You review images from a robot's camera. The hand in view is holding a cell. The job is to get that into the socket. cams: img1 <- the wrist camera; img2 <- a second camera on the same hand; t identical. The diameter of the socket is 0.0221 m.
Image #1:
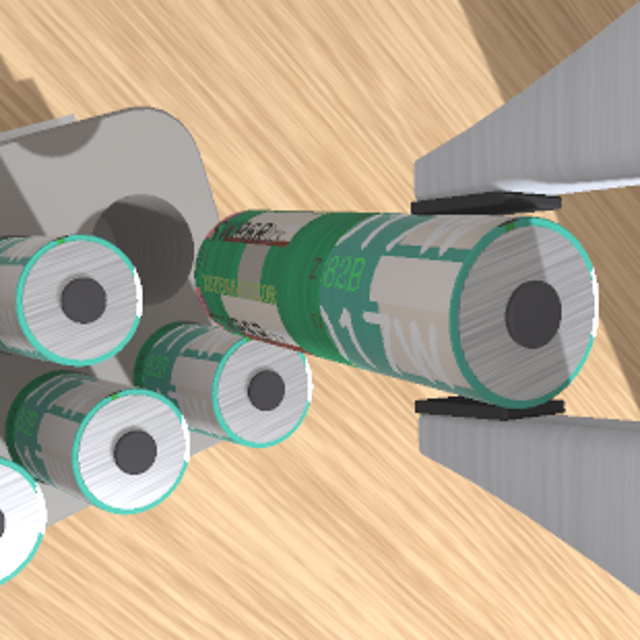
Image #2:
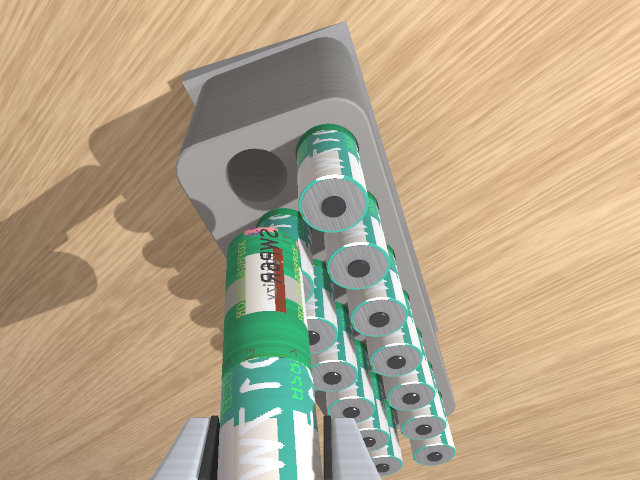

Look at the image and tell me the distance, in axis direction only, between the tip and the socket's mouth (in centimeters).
4.2 cm
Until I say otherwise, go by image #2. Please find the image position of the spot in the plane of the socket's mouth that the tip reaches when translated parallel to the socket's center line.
(268, 175)
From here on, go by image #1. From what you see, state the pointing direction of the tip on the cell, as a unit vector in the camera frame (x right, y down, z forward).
[-0.52, -0.11, 0.85]
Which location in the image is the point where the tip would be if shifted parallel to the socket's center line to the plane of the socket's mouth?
(143, 271)
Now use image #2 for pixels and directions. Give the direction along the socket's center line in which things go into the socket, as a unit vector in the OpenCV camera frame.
[-0.05, -0.63, 0.78]
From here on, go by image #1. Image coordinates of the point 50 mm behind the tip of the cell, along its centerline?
(425, 298)
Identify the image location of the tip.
(253, 273)
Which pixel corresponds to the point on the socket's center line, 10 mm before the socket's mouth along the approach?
(166, 249)
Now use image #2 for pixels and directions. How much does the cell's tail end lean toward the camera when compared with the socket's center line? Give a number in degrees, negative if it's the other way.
-5
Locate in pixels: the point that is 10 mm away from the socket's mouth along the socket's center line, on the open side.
(255, 191)
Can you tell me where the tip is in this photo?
(263, 252)
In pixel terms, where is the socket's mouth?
(256, 176)
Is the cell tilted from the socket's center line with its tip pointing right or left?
left
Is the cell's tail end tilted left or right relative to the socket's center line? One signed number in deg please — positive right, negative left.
+4
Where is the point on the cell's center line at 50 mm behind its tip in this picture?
(268, 415)
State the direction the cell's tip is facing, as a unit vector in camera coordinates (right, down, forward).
[-0.10, -0.70, 0.71]
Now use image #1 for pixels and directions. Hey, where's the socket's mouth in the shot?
(143, 250)
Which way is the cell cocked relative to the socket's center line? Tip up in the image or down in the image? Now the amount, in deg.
up, 3°
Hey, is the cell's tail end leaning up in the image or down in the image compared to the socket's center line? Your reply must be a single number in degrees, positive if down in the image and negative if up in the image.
+3
